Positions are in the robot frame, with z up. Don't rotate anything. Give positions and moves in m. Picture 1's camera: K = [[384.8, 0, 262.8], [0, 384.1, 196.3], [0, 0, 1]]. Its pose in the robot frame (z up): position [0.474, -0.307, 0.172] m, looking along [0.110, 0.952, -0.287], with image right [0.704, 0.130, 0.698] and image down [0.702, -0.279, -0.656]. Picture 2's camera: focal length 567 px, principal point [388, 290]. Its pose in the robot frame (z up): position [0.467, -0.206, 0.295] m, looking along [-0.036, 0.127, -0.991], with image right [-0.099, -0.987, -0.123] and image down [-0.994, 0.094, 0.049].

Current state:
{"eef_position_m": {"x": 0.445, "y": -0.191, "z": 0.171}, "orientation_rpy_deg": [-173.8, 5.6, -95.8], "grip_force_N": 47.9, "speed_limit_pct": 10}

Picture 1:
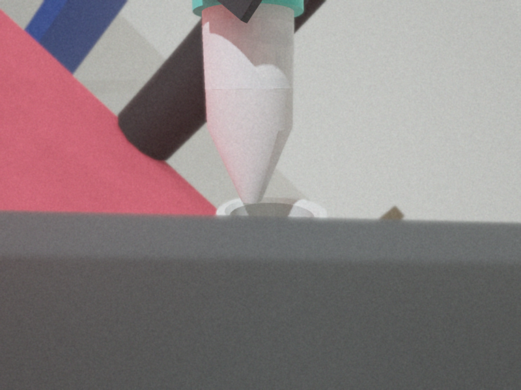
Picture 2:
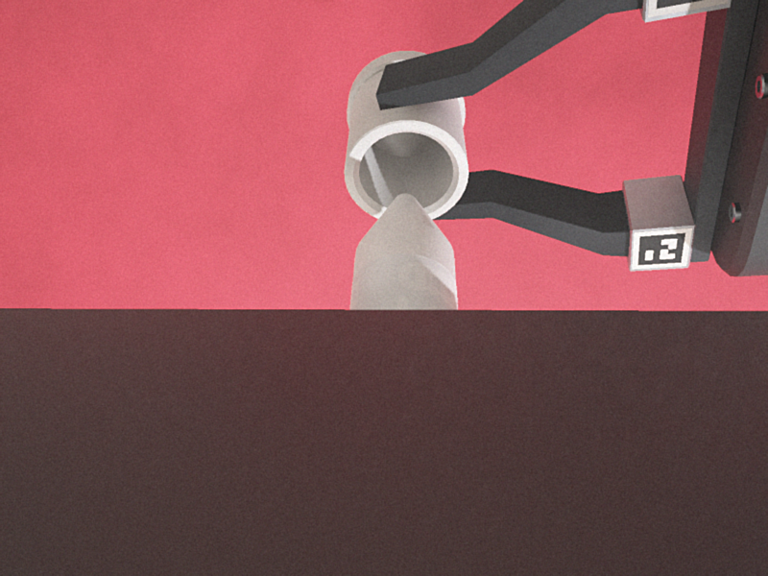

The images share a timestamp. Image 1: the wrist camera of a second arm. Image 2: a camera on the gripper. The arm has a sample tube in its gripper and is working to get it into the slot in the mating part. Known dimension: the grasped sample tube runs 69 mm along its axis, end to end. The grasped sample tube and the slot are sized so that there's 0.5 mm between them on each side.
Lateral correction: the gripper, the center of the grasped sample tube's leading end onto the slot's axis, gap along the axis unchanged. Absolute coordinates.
{"x": 0.450, "y": -0.192, "z": 0.176}

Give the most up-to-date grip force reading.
47.9 N
